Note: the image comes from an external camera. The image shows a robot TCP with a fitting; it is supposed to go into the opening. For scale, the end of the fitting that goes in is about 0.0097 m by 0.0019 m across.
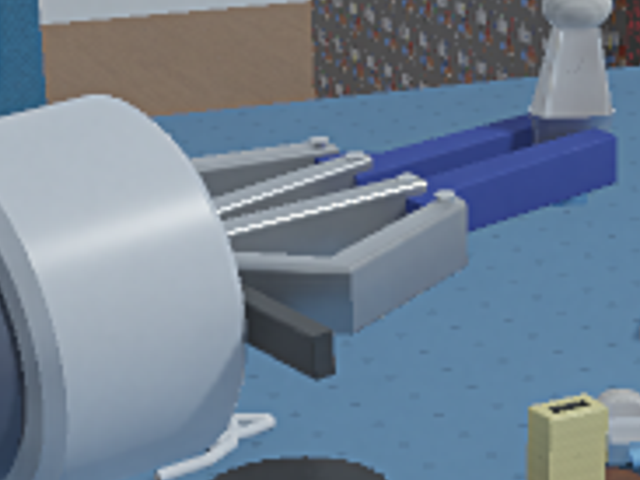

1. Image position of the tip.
x=567, y=204
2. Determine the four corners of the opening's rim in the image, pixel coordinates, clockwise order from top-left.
x=548, y=408, x=582, y=400, x=589, y=404, x=555, y=412
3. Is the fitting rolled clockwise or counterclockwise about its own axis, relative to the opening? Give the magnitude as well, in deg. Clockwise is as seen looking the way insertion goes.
Hard to tell from this view: probably between 53° clockwise and 9° clockwise. A closer look or another angle would help.
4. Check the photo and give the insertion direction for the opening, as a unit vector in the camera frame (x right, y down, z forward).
[-0.04, 0.90, 0.44]
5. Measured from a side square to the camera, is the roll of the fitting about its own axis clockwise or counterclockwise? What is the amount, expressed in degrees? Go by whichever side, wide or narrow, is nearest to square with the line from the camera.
Hard to tell from this view: probably between 12° clockwise and 32° counterclockwise. A closer look or another angle would help.
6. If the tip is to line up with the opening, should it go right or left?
Right
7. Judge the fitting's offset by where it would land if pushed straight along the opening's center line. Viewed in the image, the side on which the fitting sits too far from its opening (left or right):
Left
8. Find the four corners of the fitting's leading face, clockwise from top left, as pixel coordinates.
x=549, y=204, x=583, y=202, x=585, y=204, x=550, y=206
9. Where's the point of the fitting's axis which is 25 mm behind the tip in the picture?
x=571, y=110
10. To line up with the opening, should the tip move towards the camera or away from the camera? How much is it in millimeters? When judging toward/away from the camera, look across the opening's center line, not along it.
Unclear from this view: probably between 5.0 mm towards and 5.0 mm away. I'd look again from closer, or from another side.
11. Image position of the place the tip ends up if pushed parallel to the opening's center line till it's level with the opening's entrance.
x=557, y=408
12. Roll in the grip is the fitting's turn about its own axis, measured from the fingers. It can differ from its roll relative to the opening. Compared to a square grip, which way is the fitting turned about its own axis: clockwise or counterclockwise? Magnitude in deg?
Hard to tell from this view: probably between 39° clockwise and 4° counterclockwise. I'd look again from closer, or from another side.
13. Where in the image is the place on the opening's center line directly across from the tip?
x=579, y=202
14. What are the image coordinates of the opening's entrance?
x=568, y=406
